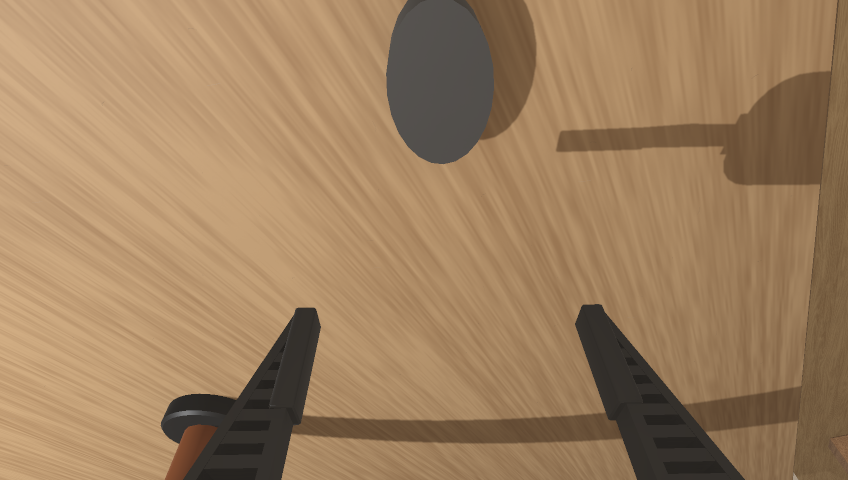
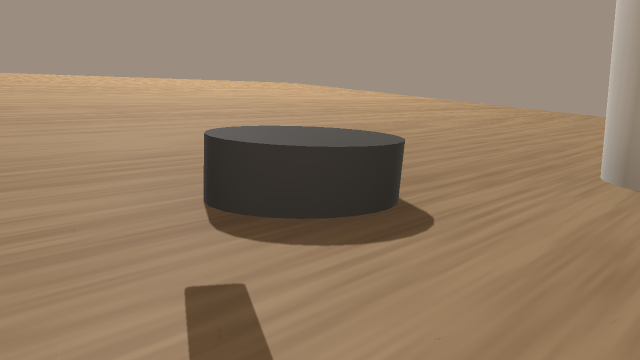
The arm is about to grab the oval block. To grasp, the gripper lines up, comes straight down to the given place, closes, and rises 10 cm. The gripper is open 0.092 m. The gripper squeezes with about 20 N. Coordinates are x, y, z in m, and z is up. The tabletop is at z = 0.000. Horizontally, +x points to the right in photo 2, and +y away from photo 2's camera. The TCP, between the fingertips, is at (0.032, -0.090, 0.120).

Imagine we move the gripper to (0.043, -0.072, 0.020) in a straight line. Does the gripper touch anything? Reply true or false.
false
